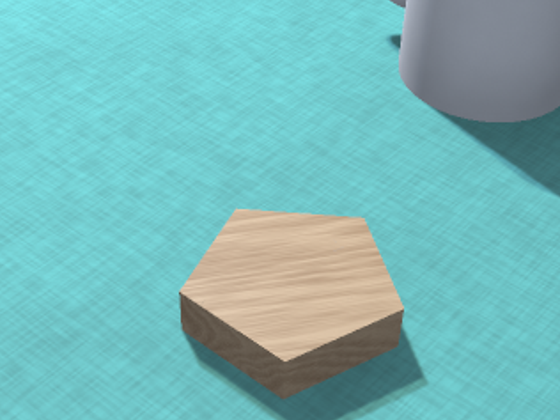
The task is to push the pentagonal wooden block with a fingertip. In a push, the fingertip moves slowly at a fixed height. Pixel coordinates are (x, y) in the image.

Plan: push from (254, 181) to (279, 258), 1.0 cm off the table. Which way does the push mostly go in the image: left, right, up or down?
down

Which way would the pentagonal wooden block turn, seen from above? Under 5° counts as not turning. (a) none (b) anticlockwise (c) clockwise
a
